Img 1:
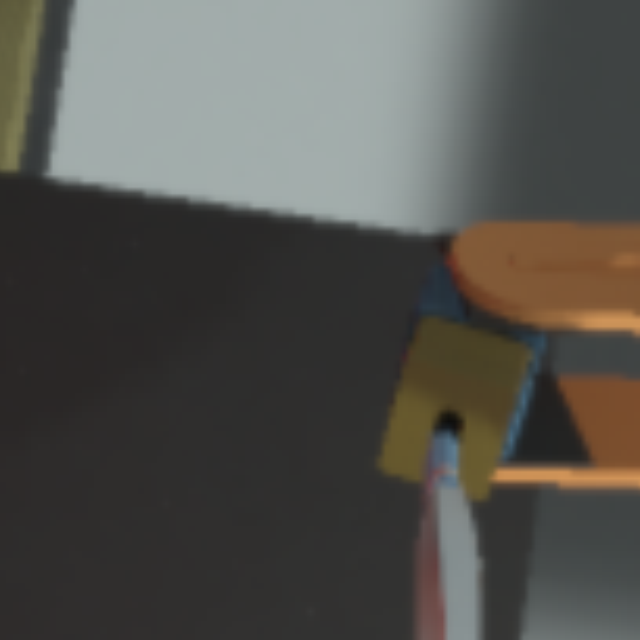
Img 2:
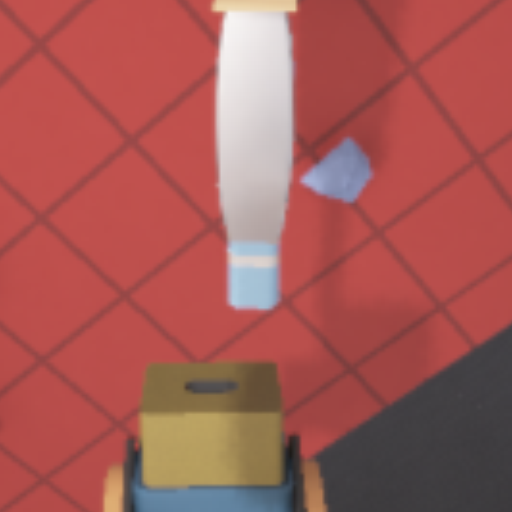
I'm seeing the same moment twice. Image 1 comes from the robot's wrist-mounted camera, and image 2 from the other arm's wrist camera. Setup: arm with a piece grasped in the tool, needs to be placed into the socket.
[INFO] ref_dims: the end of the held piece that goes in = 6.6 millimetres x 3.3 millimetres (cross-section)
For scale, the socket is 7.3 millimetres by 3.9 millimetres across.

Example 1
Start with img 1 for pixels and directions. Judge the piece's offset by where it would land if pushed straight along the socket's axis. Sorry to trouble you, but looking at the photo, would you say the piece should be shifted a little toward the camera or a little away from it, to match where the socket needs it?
away
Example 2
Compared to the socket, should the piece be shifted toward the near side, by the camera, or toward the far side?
Toward the far side, 6 mm.
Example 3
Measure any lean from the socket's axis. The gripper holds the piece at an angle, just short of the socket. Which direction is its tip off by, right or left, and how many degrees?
Left, 13 degrees
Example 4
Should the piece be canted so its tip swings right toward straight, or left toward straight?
Right
